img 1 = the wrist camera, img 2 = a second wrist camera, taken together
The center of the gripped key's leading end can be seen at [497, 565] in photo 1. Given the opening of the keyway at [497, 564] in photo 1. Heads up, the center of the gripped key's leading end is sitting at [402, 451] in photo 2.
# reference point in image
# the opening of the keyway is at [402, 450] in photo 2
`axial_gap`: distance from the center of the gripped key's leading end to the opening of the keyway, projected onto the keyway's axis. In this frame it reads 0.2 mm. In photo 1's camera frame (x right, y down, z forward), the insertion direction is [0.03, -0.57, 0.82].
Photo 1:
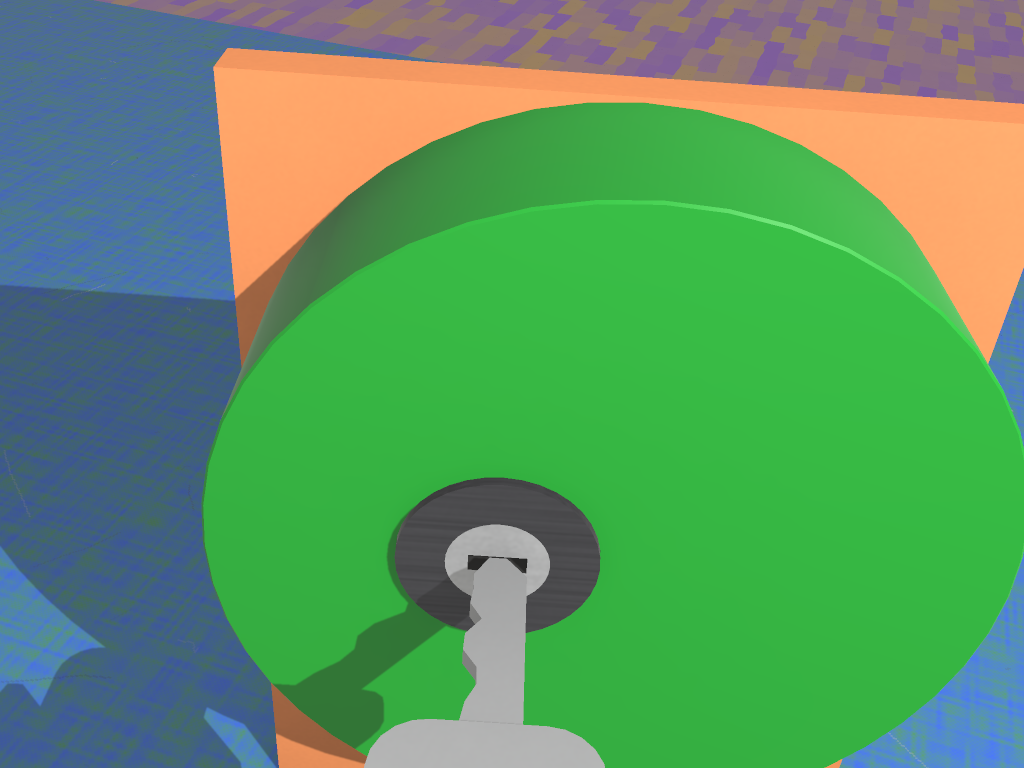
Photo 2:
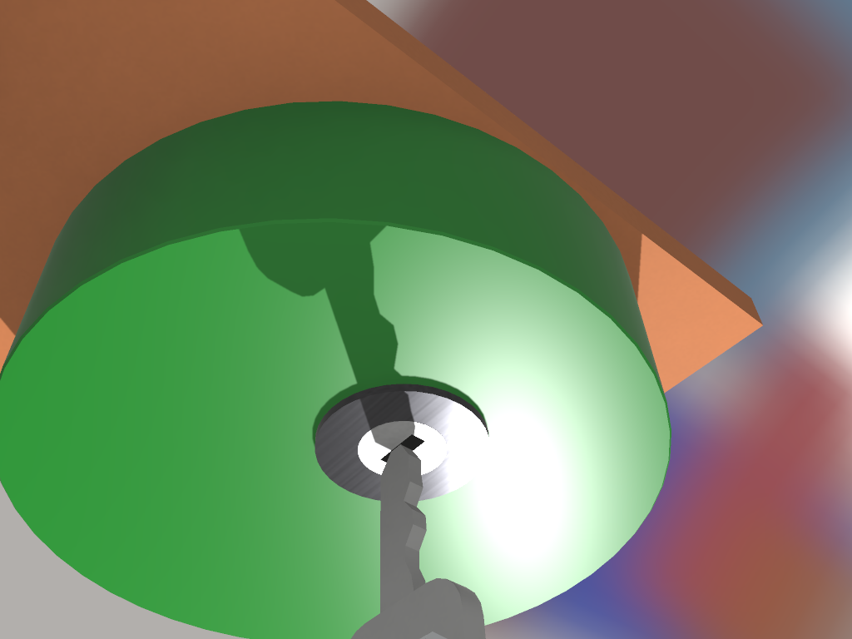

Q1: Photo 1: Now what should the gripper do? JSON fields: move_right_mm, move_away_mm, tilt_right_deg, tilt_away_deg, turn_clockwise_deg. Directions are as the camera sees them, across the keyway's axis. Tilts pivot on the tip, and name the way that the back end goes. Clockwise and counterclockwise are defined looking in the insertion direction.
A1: {"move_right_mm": -0.1, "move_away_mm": 0.0, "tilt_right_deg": 0, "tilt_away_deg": 0, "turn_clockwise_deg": 0}
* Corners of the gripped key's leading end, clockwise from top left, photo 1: [489, 557], [507, 558], [505, 572], [488, 571]
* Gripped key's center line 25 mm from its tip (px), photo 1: [488, 728]
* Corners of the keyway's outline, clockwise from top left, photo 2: [380, 459], [411, 433], [425, 440], [393, 465]
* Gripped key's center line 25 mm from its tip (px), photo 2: [404, 604]
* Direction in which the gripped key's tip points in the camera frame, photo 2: [-0.03, -0.68, 0.73]
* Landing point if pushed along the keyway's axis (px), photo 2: [402, 450]
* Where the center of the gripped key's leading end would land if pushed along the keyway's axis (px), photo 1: [497, 564]
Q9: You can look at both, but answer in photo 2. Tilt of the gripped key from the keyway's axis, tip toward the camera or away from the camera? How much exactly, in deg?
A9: 0°
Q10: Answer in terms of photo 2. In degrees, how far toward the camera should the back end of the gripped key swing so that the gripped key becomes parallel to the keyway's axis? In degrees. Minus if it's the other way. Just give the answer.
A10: 0
